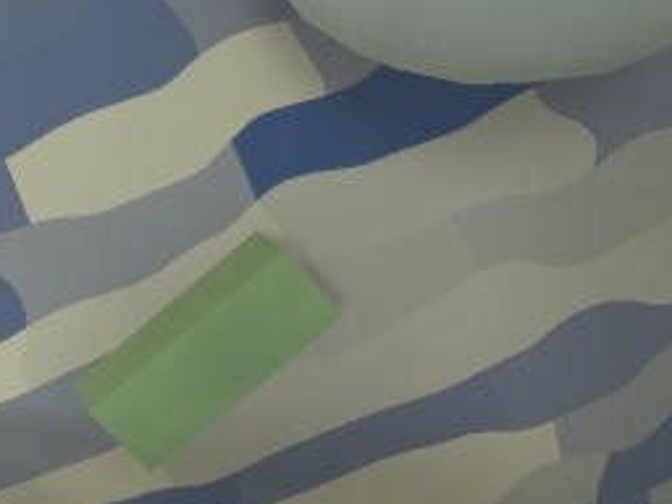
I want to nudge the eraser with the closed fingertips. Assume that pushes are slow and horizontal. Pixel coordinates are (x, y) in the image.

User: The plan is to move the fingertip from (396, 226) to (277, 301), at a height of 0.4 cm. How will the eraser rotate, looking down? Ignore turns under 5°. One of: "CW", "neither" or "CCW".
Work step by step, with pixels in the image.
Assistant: In the image, it goes mostly left.
The center of mass is at (203, 352). Projected to the push's height, it's at (200, 349).
The push's line passes through the center of mass.
Pushing left, through the center of mass, slides it with almost no turn.
Answer: neither
